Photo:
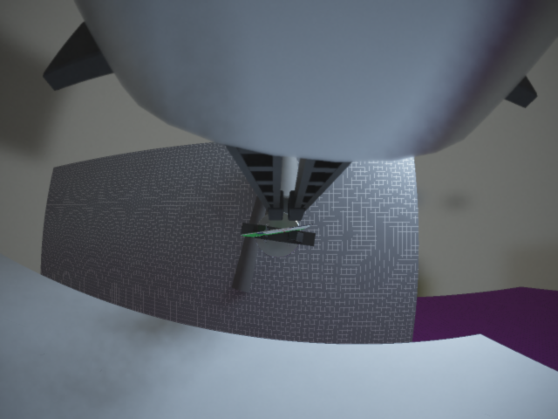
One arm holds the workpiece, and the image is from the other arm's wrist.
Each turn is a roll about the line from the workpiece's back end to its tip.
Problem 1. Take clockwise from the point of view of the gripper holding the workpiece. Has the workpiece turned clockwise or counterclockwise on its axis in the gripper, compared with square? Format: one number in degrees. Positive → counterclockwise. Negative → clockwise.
-17
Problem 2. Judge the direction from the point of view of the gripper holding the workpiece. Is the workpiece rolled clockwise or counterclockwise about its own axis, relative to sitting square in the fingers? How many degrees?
17 degrees clockwise
